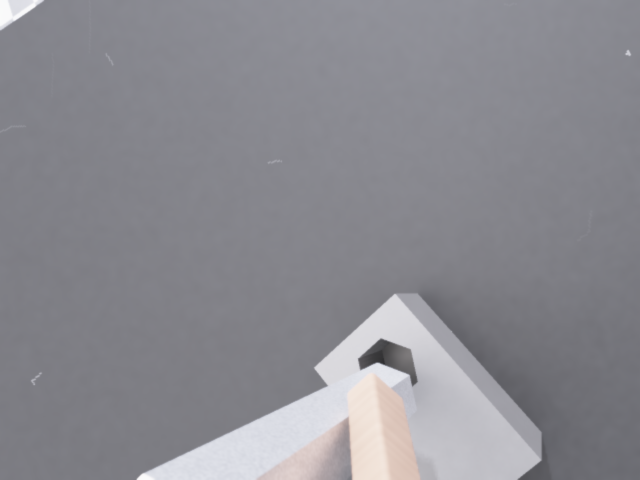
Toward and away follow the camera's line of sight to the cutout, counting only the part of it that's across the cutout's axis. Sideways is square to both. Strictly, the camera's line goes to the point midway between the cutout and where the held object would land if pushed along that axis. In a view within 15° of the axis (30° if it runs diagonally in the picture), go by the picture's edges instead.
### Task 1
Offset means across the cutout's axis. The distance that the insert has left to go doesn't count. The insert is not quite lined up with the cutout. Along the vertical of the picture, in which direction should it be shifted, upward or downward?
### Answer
Upward
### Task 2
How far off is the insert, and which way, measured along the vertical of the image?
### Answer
5.9 mm toward the bottom
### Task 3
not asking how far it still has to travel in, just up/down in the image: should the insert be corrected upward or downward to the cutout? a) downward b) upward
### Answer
b
